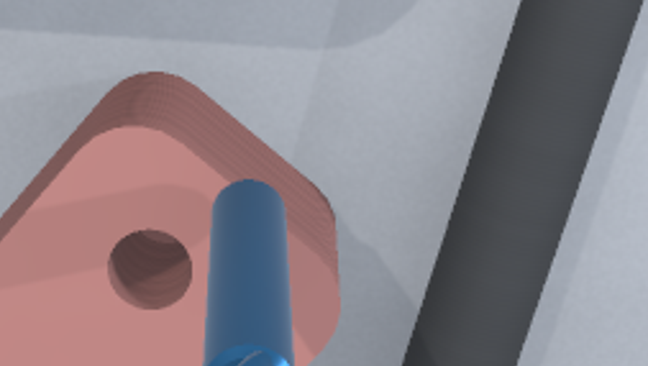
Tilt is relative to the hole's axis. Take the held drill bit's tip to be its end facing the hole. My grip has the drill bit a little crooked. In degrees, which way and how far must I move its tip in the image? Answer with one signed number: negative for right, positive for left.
-2°
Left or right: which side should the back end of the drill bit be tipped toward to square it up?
Left
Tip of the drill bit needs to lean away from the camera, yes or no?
Yes
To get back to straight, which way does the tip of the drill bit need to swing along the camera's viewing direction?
Away from the camera
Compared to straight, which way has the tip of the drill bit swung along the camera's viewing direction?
Toward the camera
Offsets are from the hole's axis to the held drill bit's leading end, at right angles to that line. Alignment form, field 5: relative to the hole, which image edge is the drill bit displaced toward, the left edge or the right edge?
Right edge
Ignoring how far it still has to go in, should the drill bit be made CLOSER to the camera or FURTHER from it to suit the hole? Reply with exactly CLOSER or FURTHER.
FURTHER
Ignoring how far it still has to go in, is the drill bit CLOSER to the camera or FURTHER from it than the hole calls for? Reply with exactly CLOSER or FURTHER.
CLOSER
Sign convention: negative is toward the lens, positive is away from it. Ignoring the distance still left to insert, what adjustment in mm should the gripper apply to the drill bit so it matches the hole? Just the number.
9
